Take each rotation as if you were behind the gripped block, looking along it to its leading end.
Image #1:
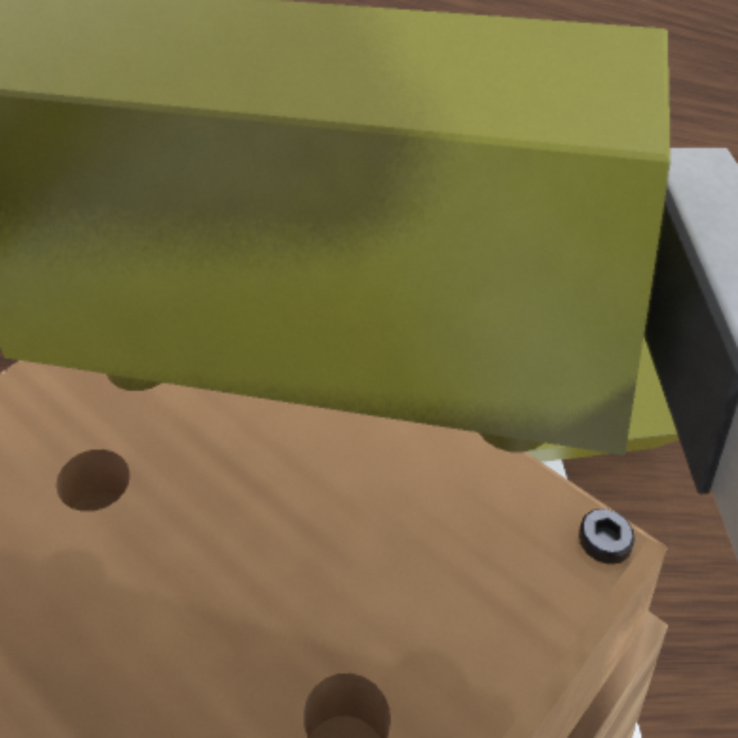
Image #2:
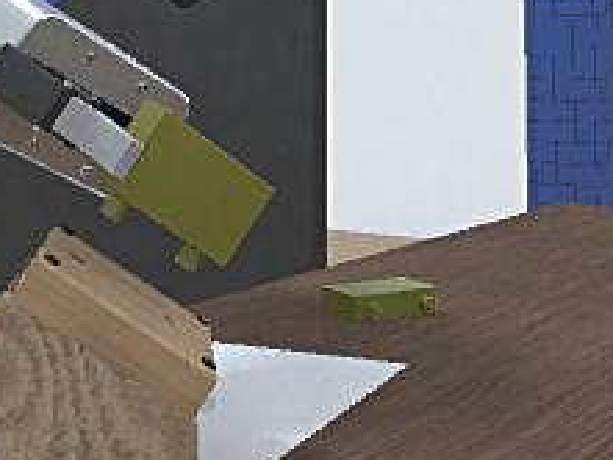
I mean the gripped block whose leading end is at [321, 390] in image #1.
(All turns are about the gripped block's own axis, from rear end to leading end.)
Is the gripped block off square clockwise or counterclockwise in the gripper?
clockwise
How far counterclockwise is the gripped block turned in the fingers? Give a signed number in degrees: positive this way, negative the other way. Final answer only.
-14
